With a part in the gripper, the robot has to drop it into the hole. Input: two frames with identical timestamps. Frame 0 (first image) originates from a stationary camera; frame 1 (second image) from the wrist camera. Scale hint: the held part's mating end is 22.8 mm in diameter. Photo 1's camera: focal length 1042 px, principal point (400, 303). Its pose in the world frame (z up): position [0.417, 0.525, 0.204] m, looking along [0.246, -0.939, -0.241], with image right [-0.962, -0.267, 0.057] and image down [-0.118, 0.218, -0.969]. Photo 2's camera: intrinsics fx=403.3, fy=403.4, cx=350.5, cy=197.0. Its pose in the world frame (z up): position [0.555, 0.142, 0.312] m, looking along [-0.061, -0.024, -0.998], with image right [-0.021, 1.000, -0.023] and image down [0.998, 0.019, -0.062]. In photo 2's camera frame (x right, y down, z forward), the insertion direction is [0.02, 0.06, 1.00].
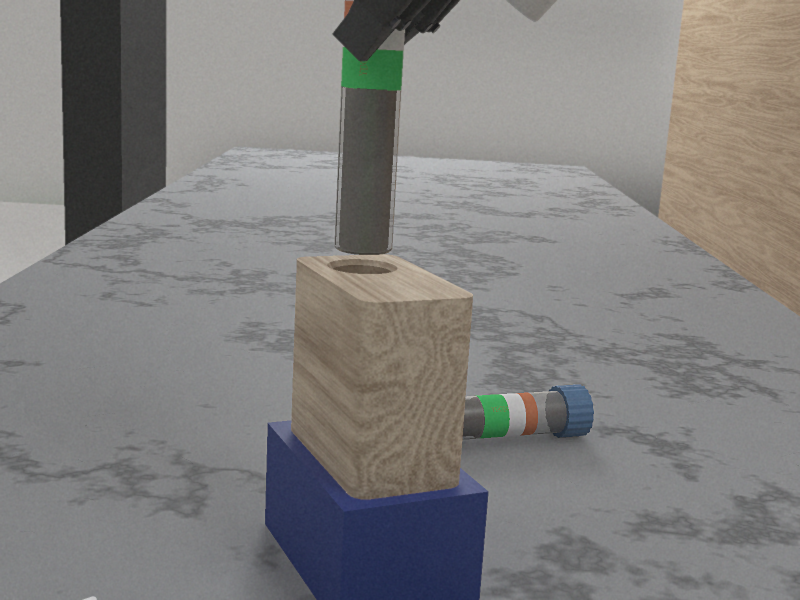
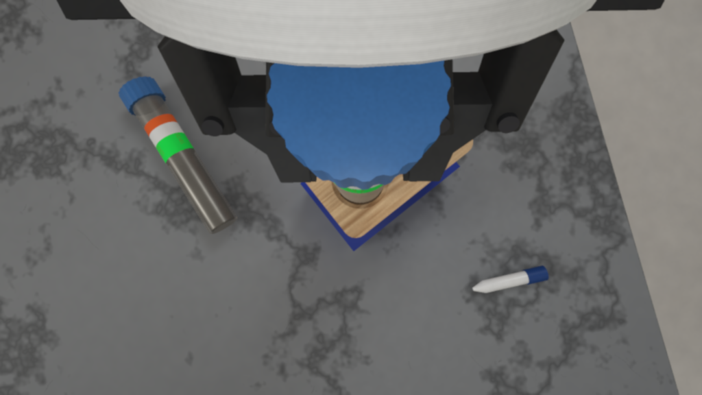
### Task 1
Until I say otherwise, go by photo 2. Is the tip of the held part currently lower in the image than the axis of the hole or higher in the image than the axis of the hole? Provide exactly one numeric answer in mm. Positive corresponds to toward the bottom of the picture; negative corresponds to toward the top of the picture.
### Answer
0.0
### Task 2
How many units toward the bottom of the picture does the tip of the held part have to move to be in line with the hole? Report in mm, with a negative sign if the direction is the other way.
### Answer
0.0
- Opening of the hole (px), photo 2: (360, 179)
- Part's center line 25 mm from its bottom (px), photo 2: (360, 171)
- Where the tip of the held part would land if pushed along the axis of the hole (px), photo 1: (362, 266)
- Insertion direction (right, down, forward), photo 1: [-0.06, 0.97, 0.24]
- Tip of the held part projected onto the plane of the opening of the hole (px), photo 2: (360, 179)
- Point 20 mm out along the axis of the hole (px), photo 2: (360, 175)
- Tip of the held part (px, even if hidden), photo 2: (360, 178)
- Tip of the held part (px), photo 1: (363, 249)
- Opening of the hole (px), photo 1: (362, 266)
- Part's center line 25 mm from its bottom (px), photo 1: (366, 186)
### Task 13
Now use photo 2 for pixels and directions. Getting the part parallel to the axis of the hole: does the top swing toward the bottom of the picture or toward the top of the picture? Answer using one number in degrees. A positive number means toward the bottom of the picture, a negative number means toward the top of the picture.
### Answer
0
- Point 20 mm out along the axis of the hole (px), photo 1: (364, 216)
